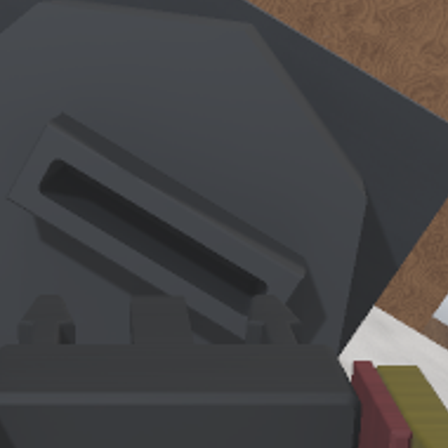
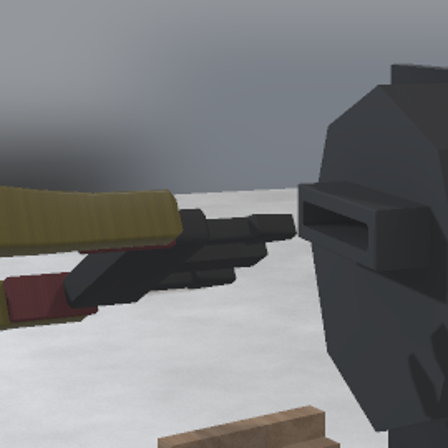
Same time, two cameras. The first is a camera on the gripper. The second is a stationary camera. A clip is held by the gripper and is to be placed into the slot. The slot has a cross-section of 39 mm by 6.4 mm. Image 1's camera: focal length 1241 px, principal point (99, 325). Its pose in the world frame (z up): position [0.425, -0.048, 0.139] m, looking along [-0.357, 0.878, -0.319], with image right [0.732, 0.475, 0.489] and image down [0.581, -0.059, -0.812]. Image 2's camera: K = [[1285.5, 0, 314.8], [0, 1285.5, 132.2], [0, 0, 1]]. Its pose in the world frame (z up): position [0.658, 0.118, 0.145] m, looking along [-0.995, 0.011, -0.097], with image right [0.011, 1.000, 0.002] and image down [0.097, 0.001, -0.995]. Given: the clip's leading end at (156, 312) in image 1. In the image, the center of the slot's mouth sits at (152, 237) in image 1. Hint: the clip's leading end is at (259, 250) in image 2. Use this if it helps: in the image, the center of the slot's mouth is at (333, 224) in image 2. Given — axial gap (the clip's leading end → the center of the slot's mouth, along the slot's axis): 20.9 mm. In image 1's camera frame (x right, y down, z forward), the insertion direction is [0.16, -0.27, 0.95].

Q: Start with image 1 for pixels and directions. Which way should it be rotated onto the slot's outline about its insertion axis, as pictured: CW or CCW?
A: CW

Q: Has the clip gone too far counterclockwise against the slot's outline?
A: Yes

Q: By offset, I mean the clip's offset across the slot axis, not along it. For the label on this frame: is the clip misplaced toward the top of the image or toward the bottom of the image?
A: Bottom

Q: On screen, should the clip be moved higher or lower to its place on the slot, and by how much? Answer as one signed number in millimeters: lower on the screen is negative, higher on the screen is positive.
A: +6.1 mm

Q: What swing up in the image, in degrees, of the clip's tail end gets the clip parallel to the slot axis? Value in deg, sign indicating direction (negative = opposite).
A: +3

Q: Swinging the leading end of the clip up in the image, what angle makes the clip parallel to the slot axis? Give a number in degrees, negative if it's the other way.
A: -3

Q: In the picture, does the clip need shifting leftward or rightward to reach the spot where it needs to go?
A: It needs shifting leftward.

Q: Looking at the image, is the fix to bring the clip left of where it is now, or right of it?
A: The fix is to bring it left.

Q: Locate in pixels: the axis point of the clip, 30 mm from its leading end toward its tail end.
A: (168, 394)

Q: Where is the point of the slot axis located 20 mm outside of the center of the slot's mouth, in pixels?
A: (135, 267)

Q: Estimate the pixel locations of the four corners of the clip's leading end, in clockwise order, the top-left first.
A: (35, 295), (278, 295), (276, 329), (36, 329)

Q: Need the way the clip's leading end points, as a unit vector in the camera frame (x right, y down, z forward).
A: [0.00, -0.33, 0.94]

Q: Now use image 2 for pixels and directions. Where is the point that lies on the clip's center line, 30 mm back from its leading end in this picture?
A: (139, 259)

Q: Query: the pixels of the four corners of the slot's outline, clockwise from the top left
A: (302, 200), (368, 224), (368, 252), (302, 225)

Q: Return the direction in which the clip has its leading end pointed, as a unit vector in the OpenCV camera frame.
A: [0.84, -0.02, 0.54]

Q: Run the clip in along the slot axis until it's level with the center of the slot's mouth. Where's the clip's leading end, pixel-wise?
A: (343, 244)

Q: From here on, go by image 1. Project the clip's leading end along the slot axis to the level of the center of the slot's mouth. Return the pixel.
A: (172, 276)
